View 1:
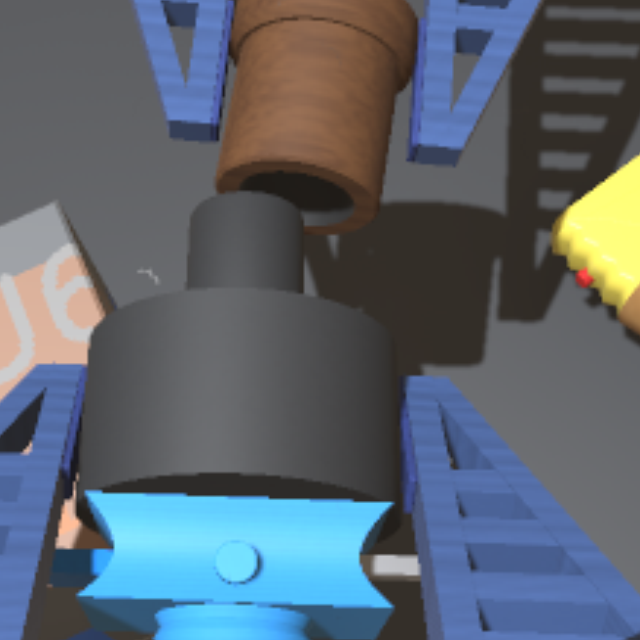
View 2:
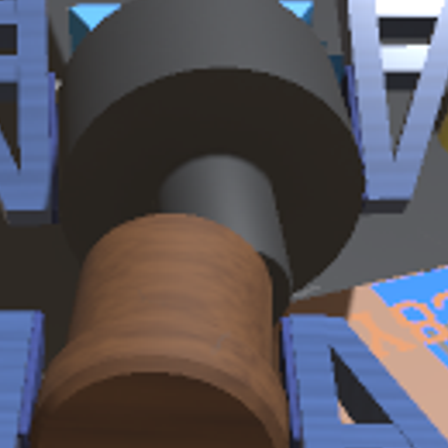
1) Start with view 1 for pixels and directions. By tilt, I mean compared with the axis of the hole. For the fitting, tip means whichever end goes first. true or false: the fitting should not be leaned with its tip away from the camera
true

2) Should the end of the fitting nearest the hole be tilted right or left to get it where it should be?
right

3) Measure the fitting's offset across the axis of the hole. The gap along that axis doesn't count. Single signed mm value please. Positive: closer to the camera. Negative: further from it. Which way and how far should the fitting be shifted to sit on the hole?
2

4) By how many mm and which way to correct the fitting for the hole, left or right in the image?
5 mm right
